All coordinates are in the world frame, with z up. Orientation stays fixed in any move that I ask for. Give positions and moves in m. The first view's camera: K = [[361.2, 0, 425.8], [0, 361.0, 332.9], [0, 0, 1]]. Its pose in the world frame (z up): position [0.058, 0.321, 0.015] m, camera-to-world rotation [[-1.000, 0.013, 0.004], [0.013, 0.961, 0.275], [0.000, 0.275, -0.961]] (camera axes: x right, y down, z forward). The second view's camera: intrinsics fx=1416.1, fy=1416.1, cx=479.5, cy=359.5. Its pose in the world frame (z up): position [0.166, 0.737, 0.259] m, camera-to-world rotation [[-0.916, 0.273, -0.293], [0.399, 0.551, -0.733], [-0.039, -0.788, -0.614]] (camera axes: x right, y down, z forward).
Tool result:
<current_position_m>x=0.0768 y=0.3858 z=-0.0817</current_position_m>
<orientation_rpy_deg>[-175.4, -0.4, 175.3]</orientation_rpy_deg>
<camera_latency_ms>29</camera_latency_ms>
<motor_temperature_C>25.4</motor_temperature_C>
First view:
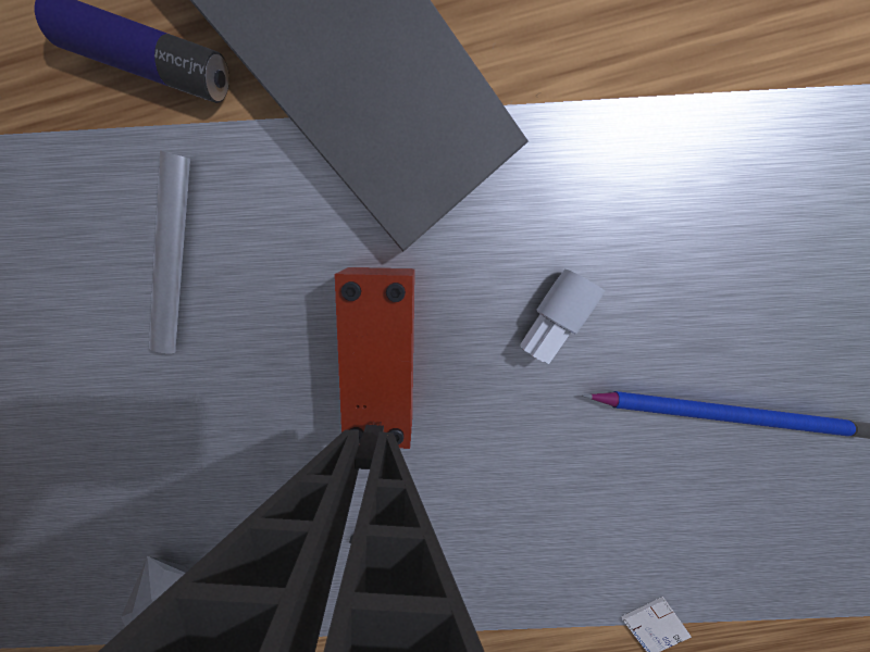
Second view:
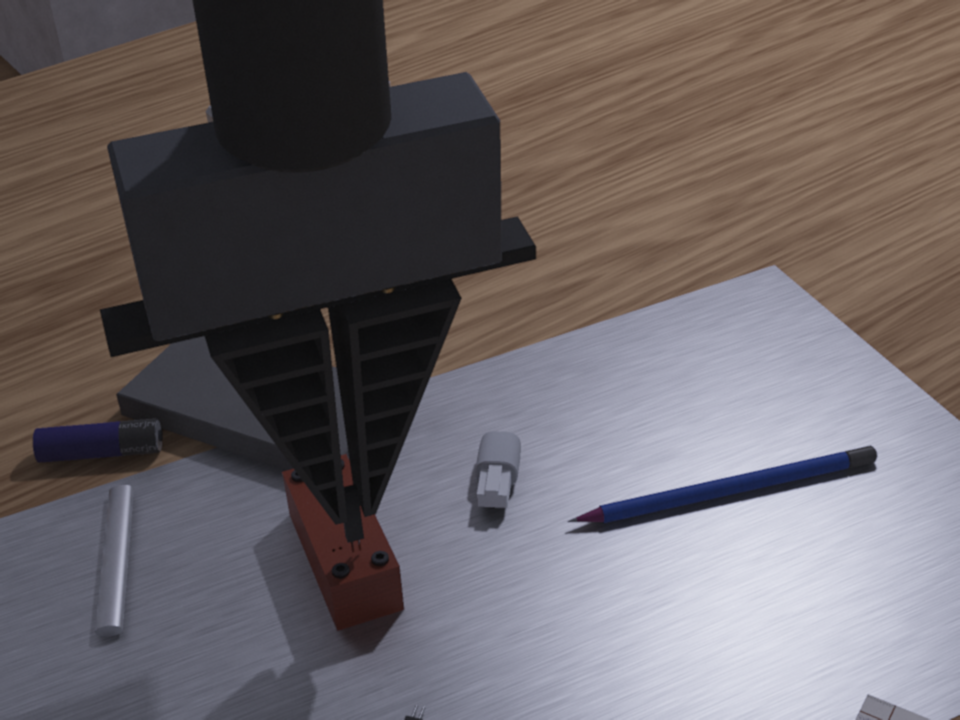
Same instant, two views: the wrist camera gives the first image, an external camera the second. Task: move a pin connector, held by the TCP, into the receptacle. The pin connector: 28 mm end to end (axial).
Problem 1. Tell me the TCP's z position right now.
-0.0817
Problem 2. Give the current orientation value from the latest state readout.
[-175.4, -0.4, 175.3]
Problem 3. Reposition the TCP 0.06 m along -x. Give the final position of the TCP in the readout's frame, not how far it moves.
x=0.0168 y=0.3858 z=-0.0817
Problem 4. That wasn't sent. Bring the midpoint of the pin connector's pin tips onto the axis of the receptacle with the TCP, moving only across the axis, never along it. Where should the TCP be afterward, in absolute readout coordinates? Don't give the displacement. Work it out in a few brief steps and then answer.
Now at x=0.0768 y=0.3858 z=-0.0817
Move by x=0.0057 y=-0.0054 z=0.0000
x: 0.0768 + 0.0057 = 0.0825
y: 0.3858 - 0.0054 = 0.3804
z: -0.0817 + 0.0000 = -0.0817
So: x=0.0825 y=0.3804 z=-0.0817
